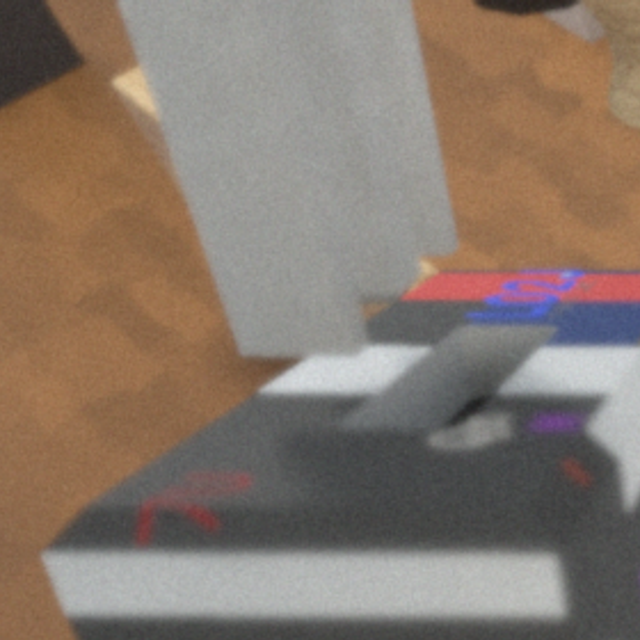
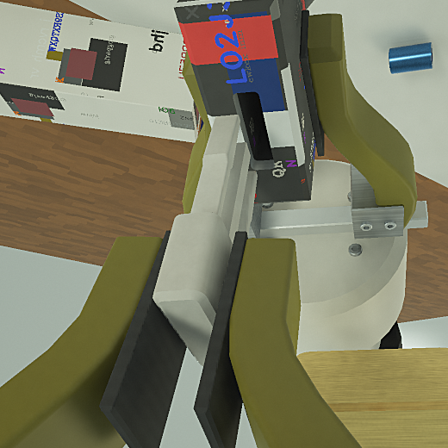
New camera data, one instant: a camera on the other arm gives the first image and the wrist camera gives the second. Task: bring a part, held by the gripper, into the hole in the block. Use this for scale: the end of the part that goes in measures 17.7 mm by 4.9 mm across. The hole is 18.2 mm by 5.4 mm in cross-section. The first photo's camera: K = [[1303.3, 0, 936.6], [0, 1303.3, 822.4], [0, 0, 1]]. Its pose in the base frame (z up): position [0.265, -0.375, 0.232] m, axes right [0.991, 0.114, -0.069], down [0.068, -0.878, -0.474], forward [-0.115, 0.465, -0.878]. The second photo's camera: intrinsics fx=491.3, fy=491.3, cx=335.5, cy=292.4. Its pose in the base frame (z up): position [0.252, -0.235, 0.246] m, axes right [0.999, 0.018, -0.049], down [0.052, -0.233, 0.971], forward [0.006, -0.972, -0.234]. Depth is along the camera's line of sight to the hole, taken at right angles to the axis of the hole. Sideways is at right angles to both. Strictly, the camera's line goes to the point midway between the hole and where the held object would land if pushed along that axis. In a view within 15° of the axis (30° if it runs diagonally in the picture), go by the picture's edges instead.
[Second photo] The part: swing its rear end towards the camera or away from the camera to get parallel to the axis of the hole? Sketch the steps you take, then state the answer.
If it were straight, the part would be seen about 34° from end-on
It's seen about 39° from end-on
Its rear end leans 39 - 34 = 5° away from the camera, so its leading end points towards the camera
Final answer: Towards
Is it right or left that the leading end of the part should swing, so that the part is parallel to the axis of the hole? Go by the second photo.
Right
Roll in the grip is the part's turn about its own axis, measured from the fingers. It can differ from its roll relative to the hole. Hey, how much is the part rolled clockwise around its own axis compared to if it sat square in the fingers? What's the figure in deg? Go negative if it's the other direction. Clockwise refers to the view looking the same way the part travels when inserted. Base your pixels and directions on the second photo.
-6
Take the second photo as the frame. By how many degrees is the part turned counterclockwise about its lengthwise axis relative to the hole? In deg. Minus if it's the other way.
1
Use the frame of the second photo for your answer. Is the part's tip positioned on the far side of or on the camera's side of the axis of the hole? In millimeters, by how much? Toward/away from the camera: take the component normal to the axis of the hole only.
Far side, 2.5 mm
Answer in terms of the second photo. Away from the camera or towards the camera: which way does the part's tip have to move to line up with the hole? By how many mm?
Towards, 2.5 mm
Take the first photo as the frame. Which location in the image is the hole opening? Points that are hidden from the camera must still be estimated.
(460, 371)
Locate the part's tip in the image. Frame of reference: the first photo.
(360, 294)
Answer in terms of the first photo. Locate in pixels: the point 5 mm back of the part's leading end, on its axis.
(329, 175)
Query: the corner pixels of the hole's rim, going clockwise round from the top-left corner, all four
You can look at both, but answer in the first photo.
(331, 428), (460, 325), (561, 325), (460, 429)
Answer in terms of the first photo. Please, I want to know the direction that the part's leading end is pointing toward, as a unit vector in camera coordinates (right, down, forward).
[-0.01, 0.78, 0.63]
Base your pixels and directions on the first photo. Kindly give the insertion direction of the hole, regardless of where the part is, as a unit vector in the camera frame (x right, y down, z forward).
[-0.01, 0.83, 0.56]
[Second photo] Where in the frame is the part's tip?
(237, 148)
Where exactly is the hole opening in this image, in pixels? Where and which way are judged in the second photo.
(255, 133)
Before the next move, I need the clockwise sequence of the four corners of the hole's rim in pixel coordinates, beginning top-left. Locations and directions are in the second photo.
(231, 93), (258, 91), (275, 168), (252, 170)
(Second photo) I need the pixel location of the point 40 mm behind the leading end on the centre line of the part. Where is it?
(206, 302)
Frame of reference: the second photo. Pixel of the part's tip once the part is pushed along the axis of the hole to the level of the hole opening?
(240, 139)
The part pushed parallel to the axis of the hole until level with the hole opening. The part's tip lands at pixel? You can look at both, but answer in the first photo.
(379, 376)
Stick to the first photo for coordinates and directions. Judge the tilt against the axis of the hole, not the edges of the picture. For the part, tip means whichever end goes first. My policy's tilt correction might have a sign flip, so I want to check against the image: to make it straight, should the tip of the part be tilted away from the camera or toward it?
The tip should be tilted toward the camera.
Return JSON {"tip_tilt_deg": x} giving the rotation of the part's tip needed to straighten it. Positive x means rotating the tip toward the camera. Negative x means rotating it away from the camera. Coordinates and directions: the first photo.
{"tip_tilt_deg": 5}
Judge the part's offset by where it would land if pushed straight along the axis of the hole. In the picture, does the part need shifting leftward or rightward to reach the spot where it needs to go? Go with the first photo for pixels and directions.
It needs shifting rightward.
